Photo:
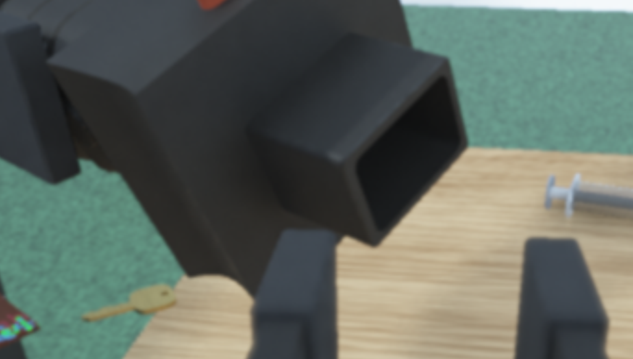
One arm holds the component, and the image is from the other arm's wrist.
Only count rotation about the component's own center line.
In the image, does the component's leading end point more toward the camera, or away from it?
toward
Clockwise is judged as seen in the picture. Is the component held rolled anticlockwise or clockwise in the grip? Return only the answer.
anticlockwise
